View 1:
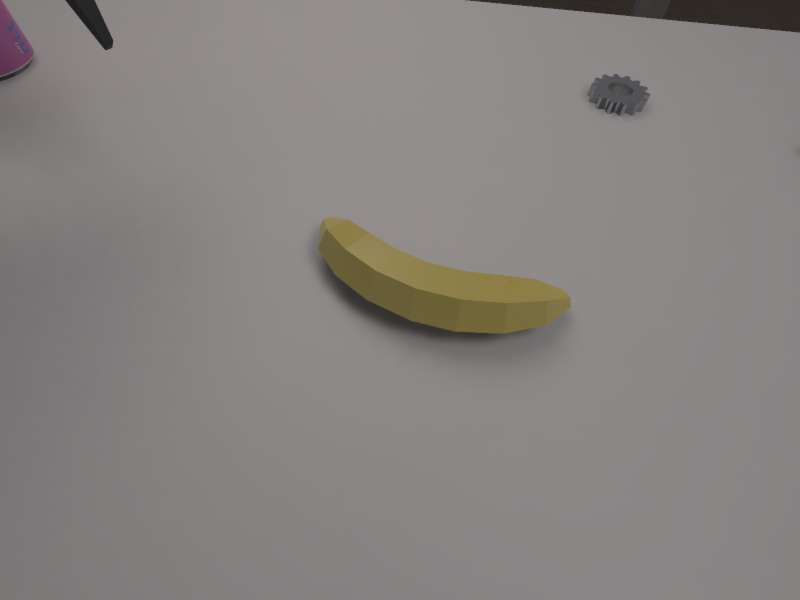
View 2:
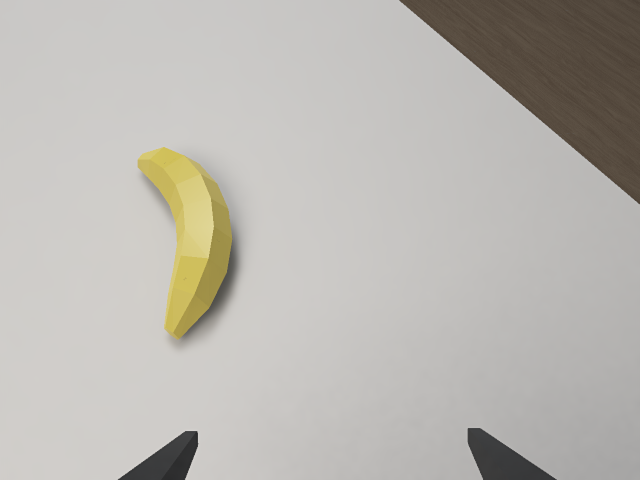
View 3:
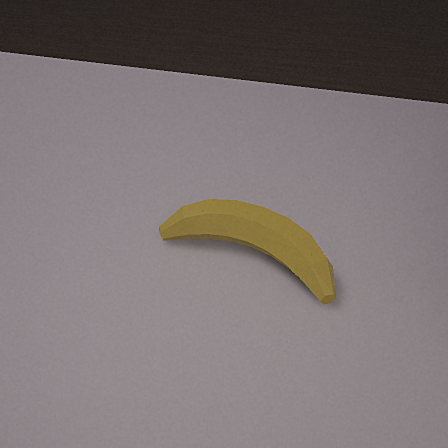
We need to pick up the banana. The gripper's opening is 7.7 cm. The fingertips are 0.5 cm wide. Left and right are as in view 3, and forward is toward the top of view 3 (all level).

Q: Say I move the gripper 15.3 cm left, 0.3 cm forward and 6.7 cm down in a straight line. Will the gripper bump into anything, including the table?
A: Yes.
